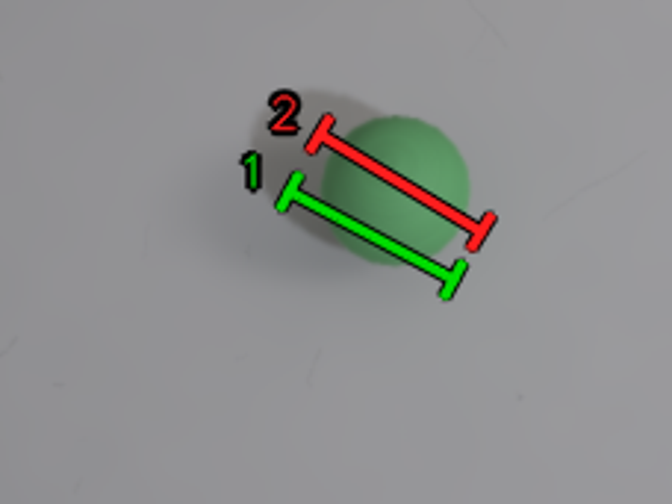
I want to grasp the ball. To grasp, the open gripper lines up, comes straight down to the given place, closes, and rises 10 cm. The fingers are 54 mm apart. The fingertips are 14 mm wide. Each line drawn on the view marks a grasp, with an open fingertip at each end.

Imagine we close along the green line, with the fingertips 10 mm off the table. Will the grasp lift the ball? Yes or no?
Yes
